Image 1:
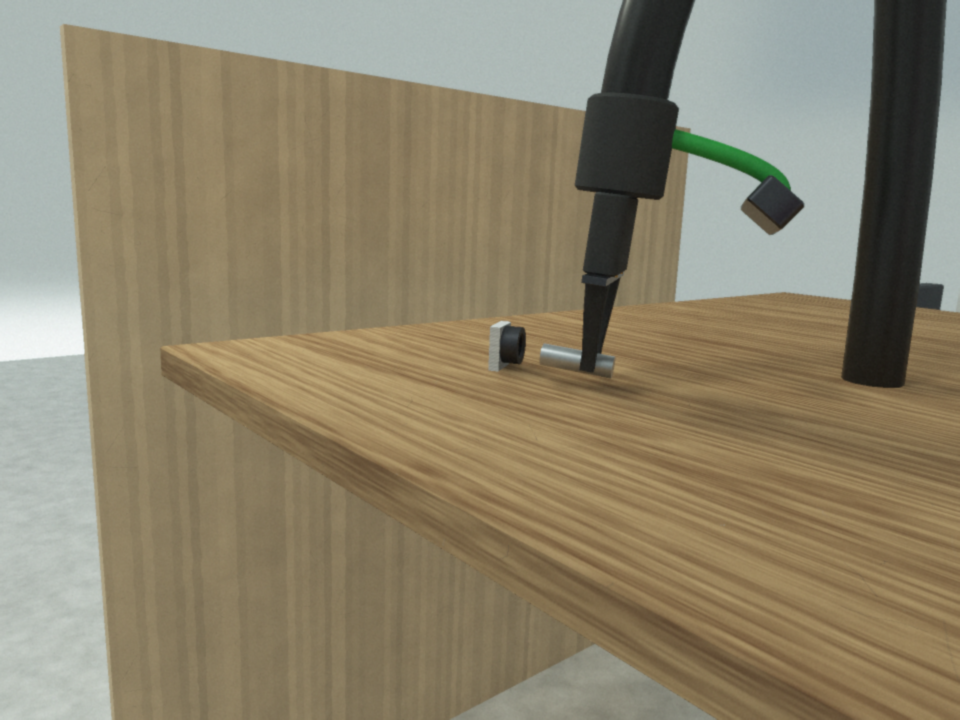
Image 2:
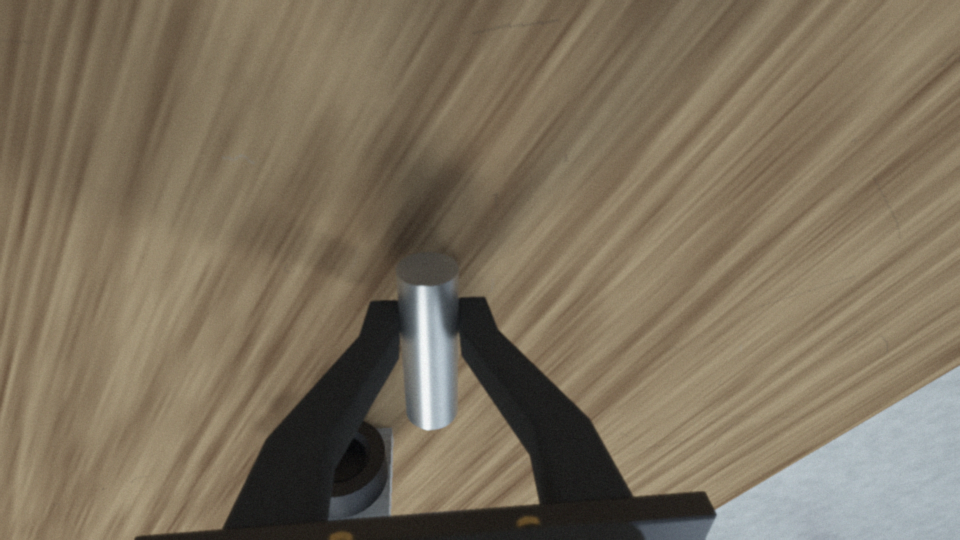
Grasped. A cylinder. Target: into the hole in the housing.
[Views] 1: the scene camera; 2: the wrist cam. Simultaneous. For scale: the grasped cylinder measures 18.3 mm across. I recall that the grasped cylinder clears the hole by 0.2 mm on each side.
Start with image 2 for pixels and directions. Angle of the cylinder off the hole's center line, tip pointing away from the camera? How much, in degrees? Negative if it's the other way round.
-5
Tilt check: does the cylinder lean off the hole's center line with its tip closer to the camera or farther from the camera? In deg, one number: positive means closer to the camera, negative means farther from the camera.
+5
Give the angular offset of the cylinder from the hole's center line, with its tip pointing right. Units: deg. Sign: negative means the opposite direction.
-1
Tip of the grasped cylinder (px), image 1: (542, 354)
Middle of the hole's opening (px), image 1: (521, 345)
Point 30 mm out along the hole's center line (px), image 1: (554, 348)
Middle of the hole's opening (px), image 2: (340, 455)
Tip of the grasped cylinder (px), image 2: (432, 408)
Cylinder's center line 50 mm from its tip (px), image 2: (428, 294)
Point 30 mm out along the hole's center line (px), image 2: (329, 406)
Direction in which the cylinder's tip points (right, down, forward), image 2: [-0.03, 0.83, 0.55]
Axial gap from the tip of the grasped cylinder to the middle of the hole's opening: 0.0270 m
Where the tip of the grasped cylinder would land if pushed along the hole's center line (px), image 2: (433, 451)
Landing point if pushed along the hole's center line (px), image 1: (511, 351)
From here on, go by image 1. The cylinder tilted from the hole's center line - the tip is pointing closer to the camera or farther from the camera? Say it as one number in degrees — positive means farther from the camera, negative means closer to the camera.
-1
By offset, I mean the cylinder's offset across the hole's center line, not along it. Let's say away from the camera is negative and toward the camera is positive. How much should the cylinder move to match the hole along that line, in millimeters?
-34.8 mm
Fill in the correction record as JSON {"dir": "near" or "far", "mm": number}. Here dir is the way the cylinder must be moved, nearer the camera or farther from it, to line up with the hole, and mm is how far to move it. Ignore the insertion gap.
{"dir": "far", "mm": 34.8}
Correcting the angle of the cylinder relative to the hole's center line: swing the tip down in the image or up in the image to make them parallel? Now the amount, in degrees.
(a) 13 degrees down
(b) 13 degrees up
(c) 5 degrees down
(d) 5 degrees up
c
